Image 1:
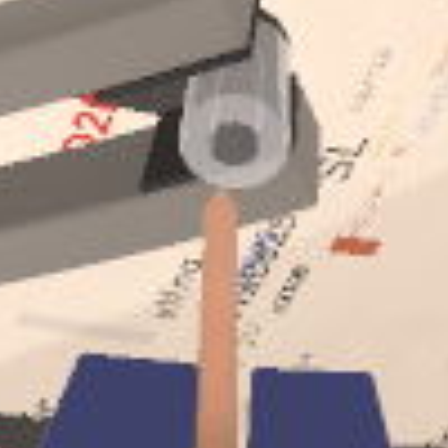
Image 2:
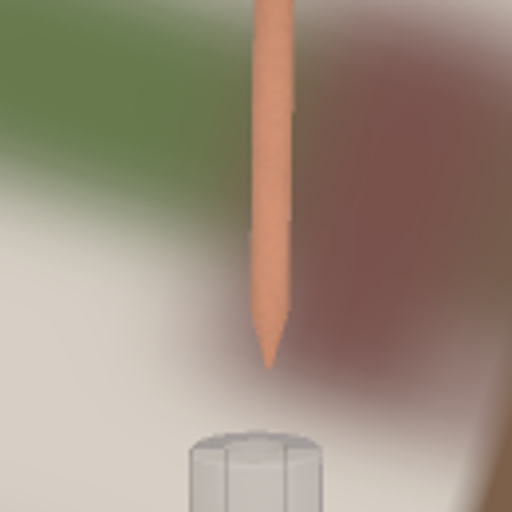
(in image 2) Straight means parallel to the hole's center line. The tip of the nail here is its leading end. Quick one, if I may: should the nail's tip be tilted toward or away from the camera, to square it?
Away
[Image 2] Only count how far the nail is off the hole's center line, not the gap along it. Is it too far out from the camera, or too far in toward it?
Too far in toward the camera, 1.7 mm.
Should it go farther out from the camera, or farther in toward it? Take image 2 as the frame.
Farther out from the camera, 1.7 mm.
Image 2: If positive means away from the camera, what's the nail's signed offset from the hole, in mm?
-1.7 mm
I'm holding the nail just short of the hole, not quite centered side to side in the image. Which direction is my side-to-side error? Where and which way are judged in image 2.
Rightward.
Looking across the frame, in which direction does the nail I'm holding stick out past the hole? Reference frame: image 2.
To the right.
